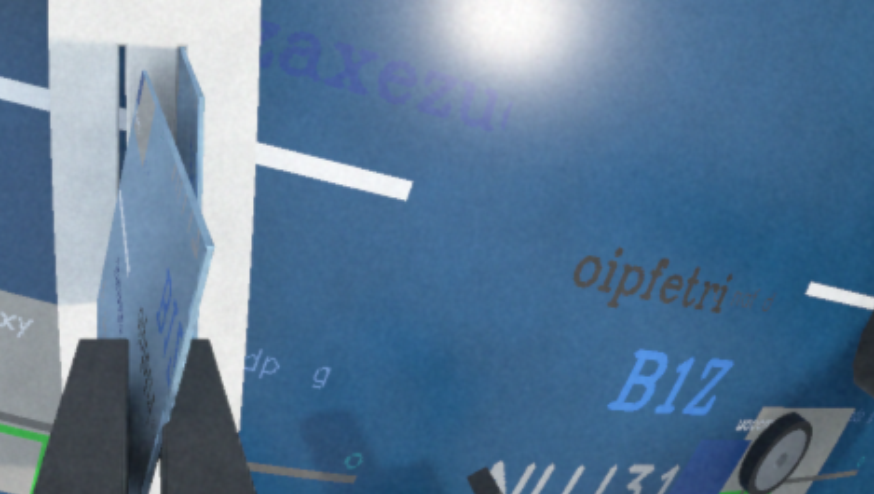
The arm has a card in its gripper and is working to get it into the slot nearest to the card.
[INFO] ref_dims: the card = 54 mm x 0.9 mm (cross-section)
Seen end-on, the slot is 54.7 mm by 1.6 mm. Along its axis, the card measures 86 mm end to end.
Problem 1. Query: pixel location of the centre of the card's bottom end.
(120, 192)
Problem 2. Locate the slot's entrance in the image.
(122, 174)
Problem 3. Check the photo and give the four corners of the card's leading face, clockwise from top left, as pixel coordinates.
(140, 76), (145, 77), (101, 297), (97, 297)
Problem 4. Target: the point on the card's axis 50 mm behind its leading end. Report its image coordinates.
(132, 308)
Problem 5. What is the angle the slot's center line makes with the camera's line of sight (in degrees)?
17°
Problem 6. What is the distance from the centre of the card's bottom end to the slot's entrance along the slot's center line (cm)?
0.05 cm
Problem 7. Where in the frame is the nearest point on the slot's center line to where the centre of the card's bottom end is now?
(122, 175)
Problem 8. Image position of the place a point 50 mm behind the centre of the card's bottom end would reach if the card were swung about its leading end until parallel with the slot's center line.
(109, 301)
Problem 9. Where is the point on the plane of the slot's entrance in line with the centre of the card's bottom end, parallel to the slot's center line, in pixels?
(120, 192)
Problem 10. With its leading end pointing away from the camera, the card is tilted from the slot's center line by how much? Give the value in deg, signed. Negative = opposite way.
-1
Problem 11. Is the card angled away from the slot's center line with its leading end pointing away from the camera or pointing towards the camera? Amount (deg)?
towards, 1°
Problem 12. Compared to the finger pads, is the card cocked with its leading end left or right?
left
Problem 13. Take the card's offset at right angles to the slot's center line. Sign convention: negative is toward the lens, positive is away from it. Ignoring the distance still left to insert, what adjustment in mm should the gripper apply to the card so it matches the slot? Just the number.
-3.9
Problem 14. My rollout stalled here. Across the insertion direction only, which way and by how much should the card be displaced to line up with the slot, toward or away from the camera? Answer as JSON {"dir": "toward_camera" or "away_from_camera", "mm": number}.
{"dir": "toward_camera", "mm": 3.9}
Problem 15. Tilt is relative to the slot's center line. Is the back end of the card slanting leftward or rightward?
It slants rightward.
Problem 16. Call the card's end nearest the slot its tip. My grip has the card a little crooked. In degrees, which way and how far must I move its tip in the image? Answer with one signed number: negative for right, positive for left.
-4°
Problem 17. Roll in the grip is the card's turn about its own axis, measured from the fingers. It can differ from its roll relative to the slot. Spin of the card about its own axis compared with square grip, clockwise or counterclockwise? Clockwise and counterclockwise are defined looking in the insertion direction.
clockwise
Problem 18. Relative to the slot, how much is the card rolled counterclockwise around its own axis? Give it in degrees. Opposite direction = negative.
-11
